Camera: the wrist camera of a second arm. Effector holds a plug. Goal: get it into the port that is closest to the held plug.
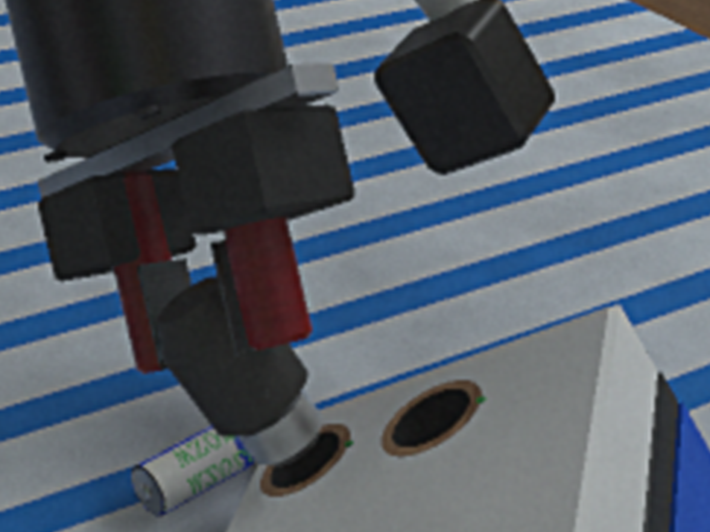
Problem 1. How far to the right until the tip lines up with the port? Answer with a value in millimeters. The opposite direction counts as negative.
0
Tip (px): (294, 446)
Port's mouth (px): (304, 459)
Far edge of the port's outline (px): (294, 445)
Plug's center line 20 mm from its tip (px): (246, 379)
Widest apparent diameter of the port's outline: 83 px
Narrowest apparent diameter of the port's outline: 36 px
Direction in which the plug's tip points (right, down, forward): [0.55, 0.76, 0.35]
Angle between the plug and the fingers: 29°
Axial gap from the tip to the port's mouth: 4 mm
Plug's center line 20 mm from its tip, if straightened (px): (246, 379)
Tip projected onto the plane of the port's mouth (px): (304, 459)
